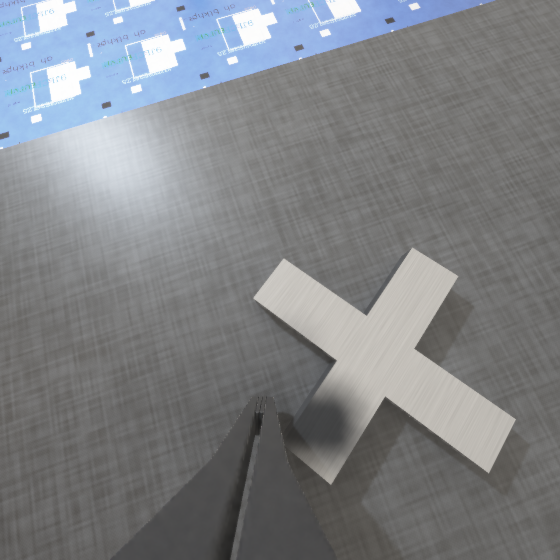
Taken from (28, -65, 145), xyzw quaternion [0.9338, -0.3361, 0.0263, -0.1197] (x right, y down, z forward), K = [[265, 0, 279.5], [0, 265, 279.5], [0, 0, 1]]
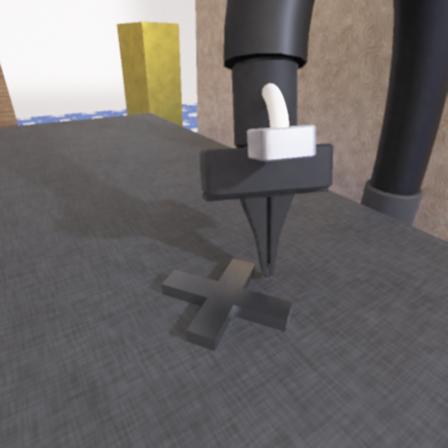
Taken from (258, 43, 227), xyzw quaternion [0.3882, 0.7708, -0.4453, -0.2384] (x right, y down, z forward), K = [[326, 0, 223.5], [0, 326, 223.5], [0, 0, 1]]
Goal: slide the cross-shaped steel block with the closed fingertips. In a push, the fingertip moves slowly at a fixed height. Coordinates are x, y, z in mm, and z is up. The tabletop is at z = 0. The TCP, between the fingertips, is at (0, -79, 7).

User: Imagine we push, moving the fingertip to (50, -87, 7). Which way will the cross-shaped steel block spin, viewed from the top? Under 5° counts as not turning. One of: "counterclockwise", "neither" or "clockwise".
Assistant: neither
